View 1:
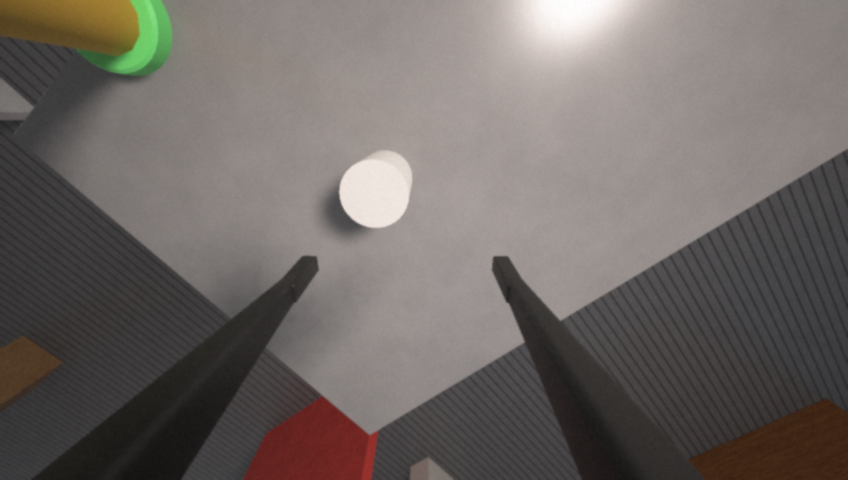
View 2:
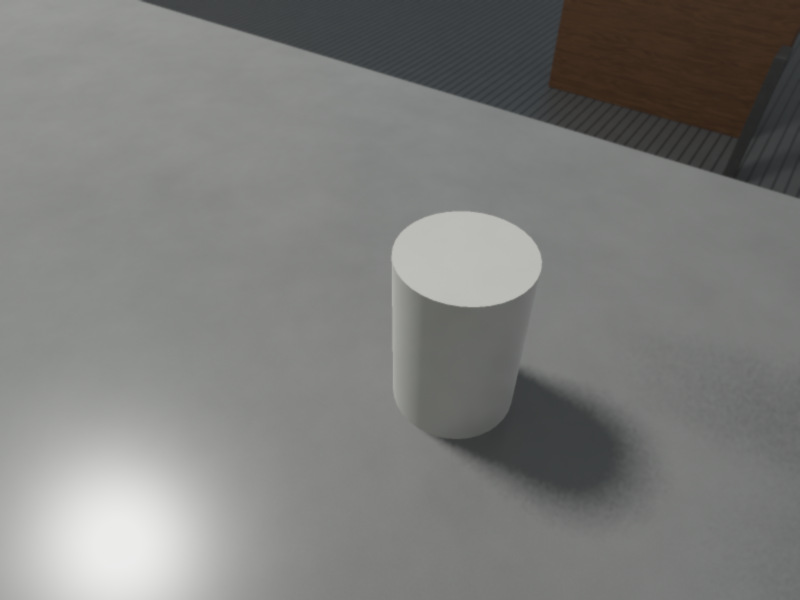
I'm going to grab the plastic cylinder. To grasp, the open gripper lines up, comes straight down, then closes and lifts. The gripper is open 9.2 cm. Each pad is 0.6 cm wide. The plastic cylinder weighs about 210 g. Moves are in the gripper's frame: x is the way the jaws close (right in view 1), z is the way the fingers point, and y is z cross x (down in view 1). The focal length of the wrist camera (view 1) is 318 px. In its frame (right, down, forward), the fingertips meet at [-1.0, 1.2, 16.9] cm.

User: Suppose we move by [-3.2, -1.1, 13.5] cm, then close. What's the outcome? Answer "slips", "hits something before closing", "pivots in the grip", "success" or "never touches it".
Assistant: success

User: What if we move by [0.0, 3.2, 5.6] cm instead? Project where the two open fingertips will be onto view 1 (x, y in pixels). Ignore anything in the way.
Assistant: [347, 270] and [473, 271]

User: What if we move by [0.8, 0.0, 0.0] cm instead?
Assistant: [332, 263] and [506, 263]

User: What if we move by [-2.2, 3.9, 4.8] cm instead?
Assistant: [315, 284] and [443, 285]

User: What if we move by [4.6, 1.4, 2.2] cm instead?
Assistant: [407, 270] and [558, 270]

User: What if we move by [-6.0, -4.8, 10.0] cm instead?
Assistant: [273, 152] and [392, 152]

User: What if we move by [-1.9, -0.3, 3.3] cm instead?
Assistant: [303, 236] and [450, 236]

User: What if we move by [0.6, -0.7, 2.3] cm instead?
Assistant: [338, 236] and [494, 236]

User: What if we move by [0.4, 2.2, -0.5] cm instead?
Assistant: [328, 304] and [498, 304]
